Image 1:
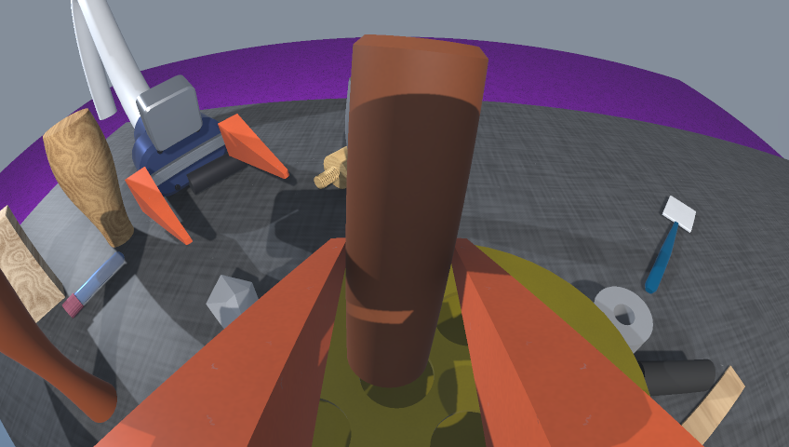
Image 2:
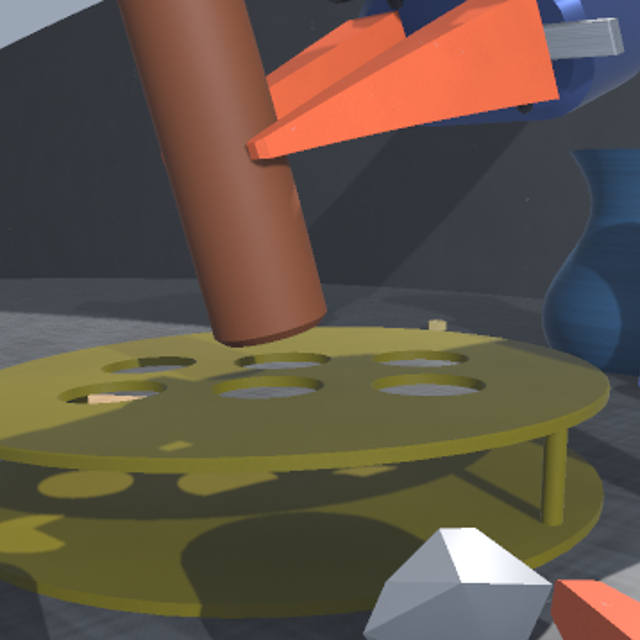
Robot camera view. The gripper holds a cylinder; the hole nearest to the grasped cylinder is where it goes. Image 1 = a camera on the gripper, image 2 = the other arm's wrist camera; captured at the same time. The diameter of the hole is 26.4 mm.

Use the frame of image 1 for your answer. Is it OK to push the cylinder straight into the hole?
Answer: No. Swing the cylinder's back end 6 deg left and 11 deg toward the camera, pivoting on its tip. Shift the cylinder 0.0030 m right. Then slide it straight in.
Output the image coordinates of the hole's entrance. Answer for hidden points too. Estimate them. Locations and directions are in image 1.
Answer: (396,373)
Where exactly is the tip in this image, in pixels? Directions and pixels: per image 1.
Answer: (387,357)
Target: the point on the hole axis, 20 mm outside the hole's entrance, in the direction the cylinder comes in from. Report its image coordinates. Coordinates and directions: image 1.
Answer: (396,348)
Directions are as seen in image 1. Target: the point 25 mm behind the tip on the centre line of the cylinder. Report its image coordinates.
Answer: (393,303)
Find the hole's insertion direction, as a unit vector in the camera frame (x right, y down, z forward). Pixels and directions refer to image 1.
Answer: [0.00, 0.76, 0.65]
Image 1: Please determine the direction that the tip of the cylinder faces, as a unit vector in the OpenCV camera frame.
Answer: [-0.09, 0.86, 0.50]
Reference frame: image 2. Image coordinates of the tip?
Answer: (272,332)
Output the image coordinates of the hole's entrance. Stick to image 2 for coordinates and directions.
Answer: (266,386)
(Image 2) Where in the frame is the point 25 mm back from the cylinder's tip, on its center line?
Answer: (243,224)
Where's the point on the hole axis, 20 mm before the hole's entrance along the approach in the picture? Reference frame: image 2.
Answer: (262,299)
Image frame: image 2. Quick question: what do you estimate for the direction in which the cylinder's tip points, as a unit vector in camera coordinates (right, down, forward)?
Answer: [0.26, 0.89, 0.38]
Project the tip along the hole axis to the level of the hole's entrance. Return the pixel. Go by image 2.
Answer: (275,388)
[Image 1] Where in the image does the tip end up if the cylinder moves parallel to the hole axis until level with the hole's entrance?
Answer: (388,372)
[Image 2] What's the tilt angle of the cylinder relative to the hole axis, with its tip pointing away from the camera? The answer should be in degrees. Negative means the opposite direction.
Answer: 4
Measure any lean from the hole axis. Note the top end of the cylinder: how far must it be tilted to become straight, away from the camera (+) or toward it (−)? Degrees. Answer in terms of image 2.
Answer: 4°
